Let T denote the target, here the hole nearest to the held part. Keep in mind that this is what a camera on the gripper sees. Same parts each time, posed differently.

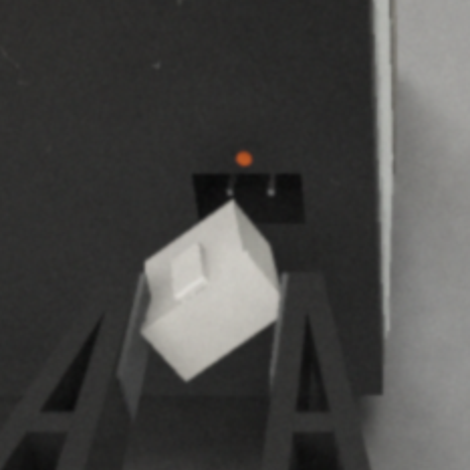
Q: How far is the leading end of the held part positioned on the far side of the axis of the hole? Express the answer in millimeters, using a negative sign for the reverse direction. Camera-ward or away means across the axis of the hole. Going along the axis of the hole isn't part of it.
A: 2.0

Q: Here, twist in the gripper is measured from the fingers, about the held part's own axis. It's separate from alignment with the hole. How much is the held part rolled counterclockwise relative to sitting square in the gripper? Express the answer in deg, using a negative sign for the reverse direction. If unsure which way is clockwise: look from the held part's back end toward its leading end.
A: 32.9

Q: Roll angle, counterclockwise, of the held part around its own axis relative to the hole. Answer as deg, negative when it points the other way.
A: 31.0

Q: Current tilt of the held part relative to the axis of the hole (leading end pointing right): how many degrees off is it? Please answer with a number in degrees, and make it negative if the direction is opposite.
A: -7.4

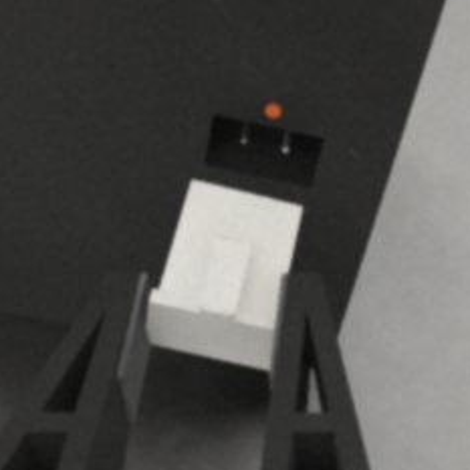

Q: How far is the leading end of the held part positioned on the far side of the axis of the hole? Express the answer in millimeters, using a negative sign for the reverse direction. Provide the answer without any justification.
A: 1.9

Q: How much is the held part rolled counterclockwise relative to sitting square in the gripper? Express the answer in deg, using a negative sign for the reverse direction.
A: -13.9

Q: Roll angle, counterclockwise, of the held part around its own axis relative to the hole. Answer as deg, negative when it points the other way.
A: 1.0

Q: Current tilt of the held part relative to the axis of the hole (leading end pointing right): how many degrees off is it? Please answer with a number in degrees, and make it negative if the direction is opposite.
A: 4.1

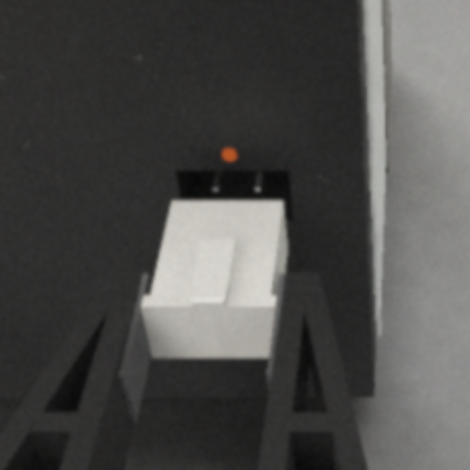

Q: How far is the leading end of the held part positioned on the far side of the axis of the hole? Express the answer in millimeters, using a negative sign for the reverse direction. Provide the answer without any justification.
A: 0.0

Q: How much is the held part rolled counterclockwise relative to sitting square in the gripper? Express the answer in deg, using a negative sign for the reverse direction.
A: 0.0

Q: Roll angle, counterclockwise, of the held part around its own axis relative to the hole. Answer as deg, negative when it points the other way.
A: 0.0

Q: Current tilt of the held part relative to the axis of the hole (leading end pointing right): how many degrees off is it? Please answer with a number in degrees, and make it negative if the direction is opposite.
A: 0.0

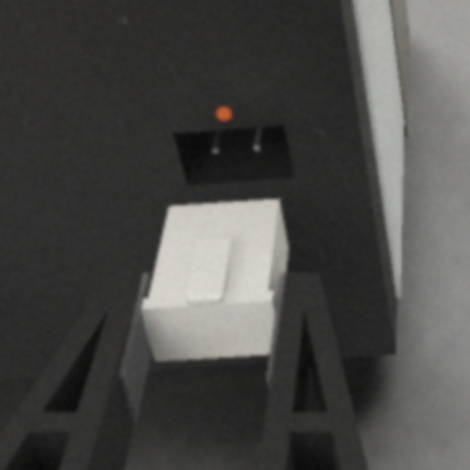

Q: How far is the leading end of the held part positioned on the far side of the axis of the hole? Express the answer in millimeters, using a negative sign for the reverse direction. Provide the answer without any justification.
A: 3.9

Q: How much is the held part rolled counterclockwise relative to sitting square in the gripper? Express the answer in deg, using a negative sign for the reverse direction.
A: 4.2

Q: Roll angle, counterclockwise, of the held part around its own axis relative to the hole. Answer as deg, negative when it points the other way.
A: -1.1

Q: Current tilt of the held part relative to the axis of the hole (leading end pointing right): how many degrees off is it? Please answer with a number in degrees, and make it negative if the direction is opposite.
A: -0.2
